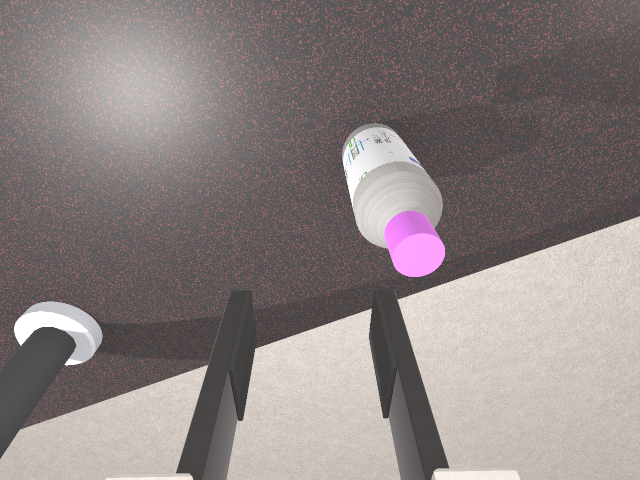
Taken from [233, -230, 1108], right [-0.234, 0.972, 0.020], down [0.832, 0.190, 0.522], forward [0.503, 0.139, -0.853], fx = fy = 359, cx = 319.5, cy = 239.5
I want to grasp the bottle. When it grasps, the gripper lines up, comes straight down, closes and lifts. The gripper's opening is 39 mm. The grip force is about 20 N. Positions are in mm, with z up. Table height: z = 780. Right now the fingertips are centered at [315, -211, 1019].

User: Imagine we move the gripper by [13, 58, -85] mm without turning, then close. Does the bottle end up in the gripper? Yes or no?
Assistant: Yes

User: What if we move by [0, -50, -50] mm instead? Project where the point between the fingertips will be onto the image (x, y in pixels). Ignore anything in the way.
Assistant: [200, 215]

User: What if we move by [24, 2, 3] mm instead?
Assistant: [302, 370]

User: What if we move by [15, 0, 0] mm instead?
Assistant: [303, 346]

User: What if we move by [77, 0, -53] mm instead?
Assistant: [282, 348]

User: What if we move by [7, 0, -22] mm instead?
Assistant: [308, 288]

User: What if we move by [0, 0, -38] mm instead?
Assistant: [312, 252]

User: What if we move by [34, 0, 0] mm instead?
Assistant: [293, 378]

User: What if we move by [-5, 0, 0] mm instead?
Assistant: [316, 302]
